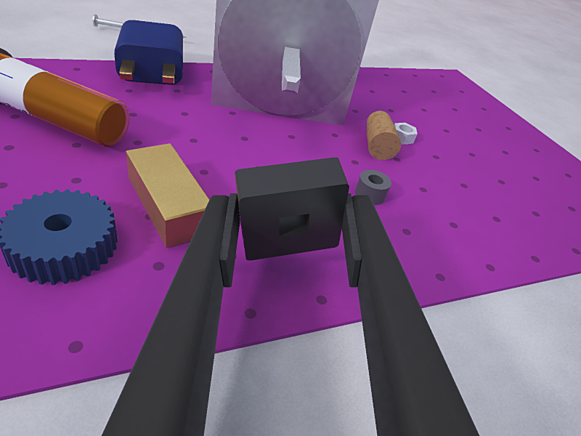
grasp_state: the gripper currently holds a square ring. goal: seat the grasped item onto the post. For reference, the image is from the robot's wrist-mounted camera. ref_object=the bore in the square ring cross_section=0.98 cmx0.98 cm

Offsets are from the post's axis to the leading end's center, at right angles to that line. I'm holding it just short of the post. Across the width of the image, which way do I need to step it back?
To the right.
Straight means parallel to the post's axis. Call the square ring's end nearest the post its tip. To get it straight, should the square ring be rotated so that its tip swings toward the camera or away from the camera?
Away from the camera
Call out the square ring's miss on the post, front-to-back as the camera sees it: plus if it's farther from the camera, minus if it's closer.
+7 mm
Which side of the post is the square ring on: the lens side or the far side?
the far side
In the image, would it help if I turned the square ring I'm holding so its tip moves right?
Yes
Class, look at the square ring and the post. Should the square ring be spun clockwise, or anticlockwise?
clockwise
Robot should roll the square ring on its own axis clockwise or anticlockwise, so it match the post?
clockwise
